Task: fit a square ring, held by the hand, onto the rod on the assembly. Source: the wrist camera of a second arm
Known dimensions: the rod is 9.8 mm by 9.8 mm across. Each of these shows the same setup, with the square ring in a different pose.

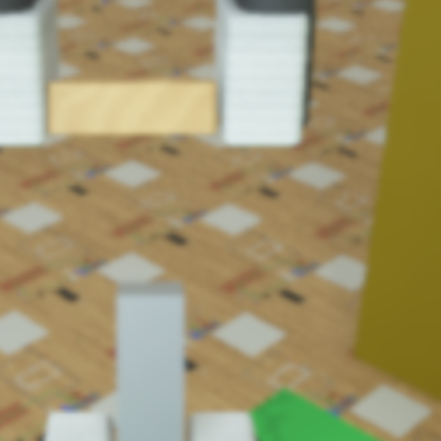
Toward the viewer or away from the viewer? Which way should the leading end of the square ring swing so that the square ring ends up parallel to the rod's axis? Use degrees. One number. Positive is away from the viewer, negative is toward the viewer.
0
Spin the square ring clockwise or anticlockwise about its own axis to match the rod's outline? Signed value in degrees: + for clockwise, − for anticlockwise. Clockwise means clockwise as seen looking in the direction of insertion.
-3

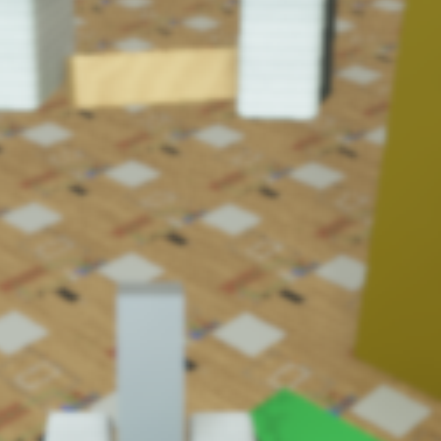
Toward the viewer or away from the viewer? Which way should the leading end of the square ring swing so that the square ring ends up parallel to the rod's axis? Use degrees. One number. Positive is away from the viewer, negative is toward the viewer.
0
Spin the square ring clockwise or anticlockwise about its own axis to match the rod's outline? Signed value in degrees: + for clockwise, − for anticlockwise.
8

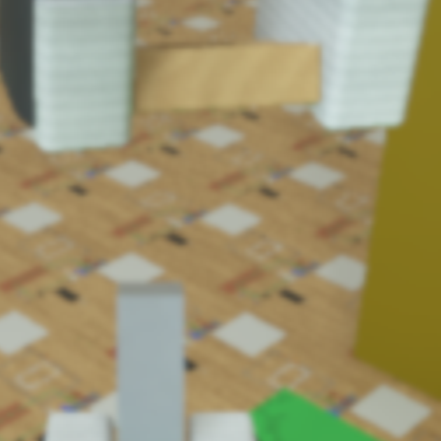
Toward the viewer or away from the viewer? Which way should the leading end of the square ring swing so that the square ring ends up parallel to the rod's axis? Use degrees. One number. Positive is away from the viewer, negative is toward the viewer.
-2
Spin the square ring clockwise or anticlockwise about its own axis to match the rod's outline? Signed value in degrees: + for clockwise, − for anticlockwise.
16

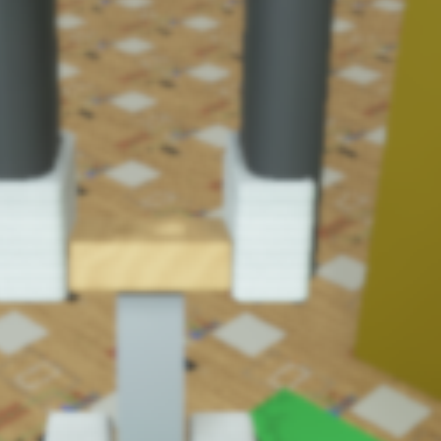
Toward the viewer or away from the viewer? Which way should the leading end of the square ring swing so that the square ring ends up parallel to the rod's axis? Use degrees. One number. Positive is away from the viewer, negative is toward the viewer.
0
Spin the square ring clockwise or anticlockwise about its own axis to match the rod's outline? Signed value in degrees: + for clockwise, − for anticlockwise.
0

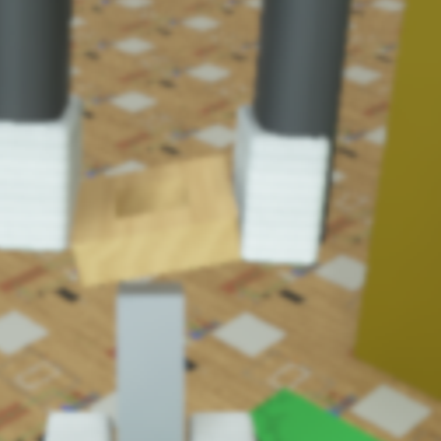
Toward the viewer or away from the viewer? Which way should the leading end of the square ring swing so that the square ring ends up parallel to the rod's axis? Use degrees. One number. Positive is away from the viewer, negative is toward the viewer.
-16
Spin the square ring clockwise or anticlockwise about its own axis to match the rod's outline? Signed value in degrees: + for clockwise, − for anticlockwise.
0

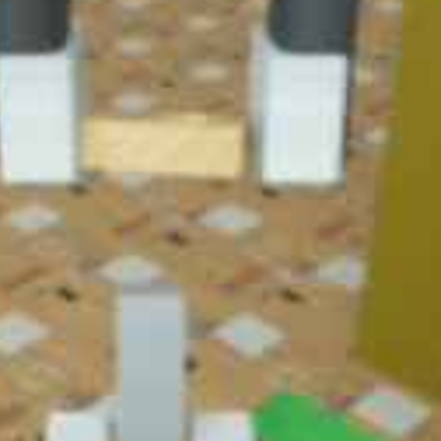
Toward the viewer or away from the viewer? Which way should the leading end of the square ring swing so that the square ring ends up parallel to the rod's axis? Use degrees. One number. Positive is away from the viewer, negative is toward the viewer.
-1
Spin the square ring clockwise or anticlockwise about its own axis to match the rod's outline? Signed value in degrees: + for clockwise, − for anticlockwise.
-8

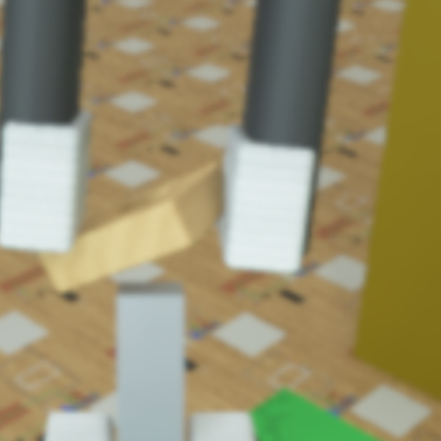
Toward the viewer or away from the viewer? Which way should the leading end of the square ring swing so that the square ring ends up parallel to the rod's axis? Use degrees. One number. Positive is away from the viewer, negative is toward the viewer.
1
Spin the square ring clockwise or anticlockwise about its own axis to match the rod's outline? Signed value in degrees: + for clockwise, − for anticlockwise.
-23

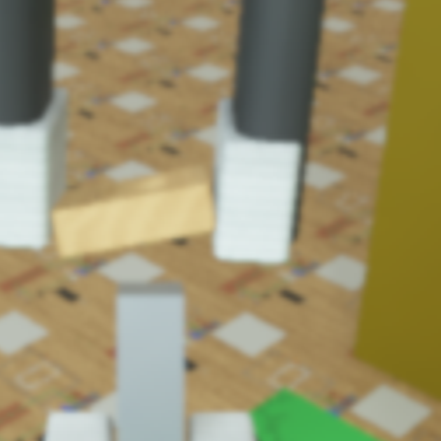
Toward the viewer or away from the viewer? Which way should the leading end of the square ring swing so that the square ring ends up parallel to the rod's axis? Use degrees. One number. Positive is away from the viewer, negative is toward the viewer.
0
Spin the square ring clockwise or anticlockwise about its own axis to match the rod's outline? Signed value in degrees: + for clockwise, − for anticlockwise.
0
